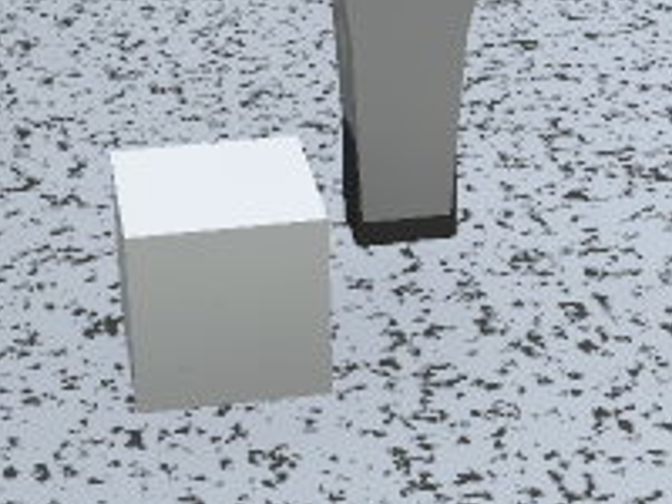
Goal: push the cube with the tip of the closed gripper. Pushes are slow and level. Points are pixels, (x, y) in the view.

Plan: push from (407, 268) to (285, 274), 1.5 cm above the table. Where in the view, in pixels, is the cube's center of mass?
(219, 270)

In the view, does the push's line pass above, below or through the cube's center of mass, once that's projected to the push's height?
Through it

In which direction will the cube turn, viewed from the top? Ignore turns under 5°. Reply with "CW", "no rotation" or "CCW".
no rotation
